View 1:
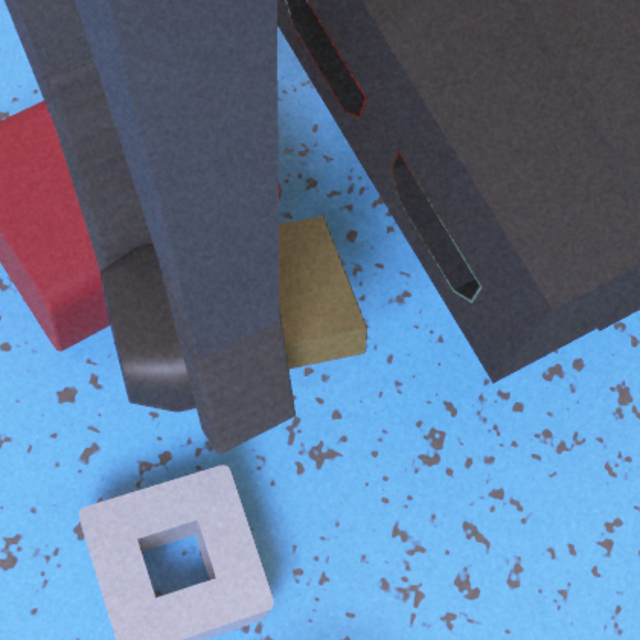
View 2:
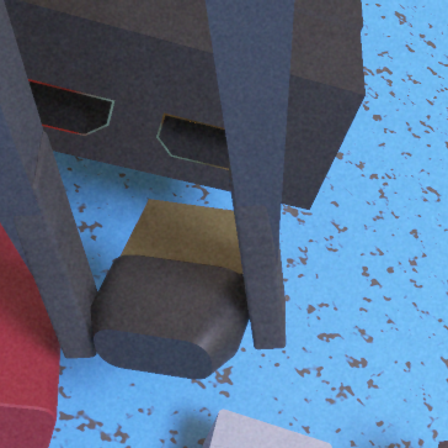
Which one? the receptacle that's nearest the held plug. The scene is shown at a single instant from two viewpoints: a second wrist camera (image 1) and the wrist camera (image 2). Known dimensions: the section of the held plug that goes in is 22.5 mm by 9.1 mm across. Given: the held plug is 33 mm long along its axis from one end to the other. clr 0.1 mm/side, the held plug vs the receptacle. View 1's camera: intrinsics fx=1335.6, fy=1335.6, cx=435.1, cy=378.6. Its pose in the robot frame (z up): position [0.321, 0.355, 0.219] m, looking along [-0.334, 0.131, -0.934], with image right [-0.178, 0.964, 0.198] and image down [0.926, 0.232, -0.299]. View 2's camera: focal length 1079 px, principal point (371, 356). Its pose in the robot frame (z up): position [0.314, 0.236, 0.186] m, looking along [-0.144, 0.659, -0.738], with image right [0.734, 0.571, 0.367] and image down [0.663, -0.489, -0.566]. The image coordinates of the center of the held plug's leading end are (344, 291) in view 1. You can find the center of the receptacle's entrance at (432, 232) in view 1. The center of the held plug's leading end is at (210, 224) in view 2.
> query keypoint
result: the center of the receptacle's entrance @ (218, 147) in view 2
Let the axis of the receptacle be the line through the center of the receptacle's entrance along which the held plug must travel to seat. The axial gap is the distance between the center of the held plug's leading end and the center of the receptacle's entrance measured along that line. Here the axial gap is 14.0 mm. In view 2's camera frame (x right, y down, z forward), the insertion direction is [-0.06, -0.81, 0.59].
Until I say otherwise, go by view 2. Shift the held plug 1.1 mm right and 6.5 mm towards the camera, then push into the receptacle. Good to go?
Not yet. Swing the held plug's rear end 15 degrees right and 3 degrees away from the camera, pivoting on its leading end. Turn it 22 degrees clockwise, as seen from its rear end. Then make that move, and guide it straight in.
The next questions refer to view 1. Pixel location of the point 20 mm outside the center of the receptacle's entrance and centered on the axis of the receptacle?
(312, 289)
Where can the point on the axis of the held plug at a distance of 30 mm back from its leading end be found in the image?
(137, 331)
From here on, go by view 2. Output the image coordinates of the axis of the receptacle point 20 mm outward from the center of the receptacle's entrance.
(215, 224)
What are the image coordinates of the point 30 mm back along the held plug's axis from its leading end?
(159, 340)
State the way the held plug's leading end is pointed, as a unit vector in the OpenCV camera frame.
[0.19, -0.74, 0.65]
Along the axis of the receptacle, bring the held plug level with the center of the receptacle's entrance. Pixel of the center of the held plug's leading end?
(212, 171)
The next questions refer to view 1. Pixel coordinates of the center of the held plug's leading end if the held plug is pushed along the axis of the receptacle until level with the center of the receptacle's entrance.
(425, 252)
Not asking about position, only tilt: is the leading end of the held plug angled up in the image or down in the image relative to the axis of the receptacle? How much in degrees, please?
down, 14 degrees
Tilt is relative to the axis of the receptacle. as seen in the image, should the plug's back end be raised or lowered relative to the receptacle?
it should be lowered.
